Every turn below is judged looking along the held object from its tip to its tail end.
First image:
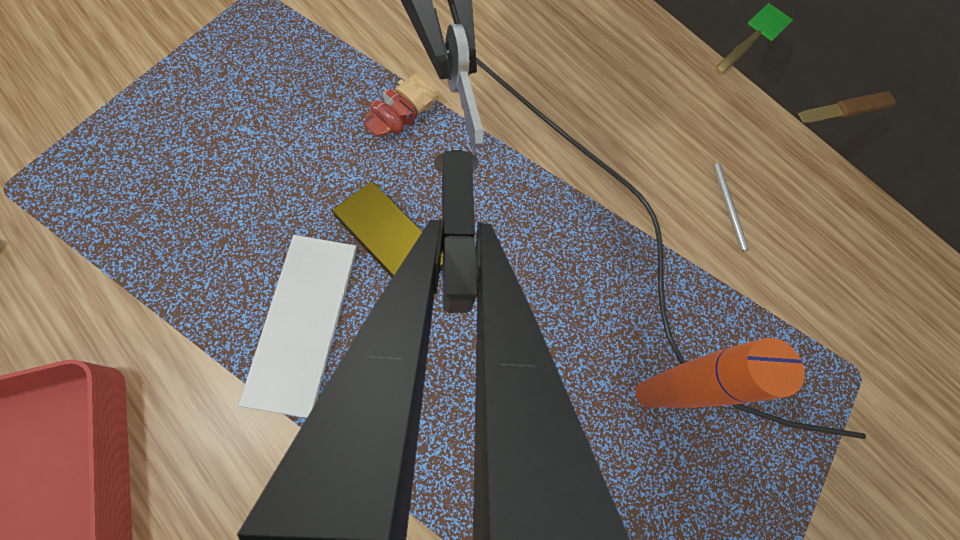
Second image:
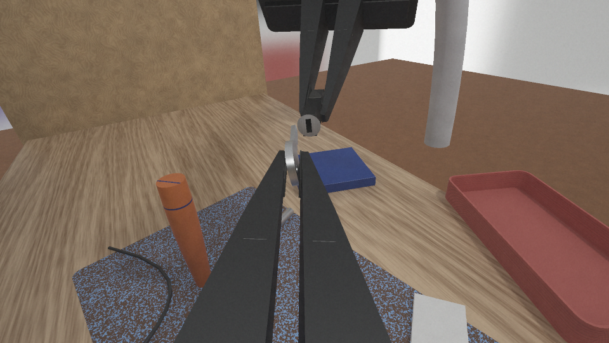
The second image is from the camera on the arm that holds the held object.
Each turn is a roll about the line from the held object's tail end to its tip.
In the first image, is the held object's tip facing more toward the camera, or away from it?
toward
